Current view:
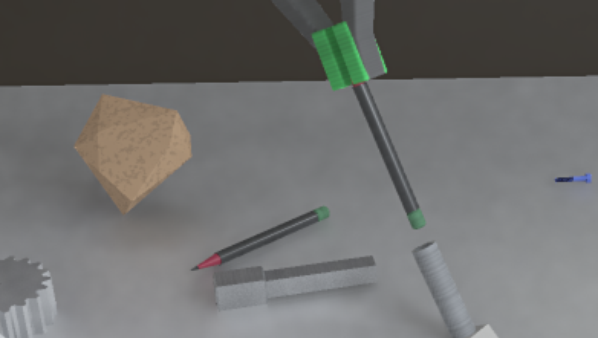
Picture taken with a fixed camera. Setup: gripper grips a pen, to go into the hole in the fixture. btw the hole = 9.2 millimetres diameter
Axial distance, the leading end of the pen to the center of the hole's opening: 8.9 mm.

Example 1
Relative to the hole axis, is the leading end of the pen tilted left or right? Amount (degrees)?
2° left
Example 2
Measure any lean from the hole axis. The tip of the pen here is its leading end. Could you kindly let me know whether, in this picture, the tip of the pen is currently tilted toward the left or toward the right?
The tip is tilted toward the left.
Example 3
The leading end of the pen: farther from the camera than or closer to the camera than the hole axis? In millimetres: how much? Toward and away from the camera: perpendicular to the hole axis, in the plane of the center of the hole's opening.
Can't tell exactly from this view: somewhere between 5.0 mm closer and 12.0 mm farther. I'd look again from closer, or from another side.
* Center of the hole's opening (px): [423, 246]
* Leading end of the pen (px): [420, 227]
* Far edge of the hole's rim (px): [422, 245]
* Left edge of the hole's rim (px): [414, 250]
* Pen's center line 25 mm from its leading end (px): [399, 179]
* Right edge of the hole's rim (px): [432, 242]
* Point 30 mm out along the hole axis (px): [397, 189]
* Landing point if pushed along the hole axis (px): [427, 243]
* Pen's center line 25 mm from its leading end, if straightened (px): [398, 179]
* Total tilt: 2°
